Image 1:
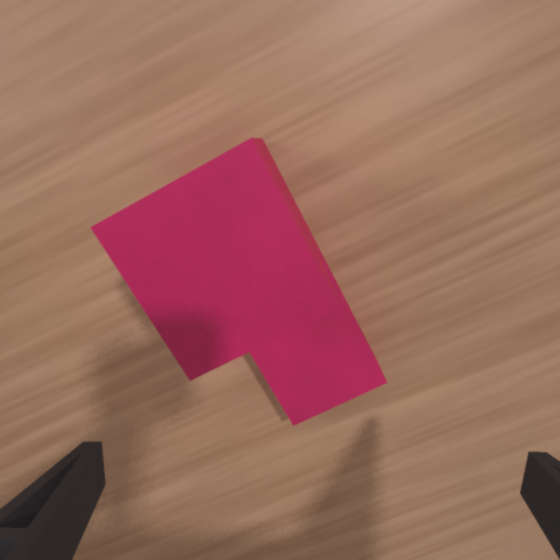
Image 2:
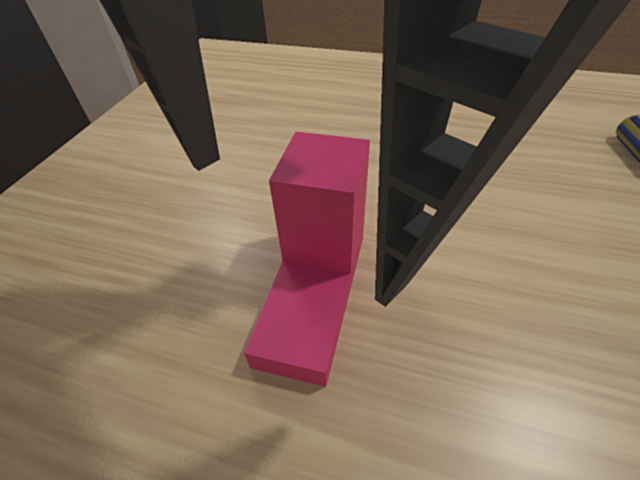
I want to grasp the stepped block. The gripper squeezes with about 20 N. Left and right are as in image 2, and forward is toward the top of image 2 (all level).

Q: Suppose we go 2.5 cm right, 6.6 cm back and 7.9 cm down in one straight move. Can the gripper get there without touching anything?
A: No.
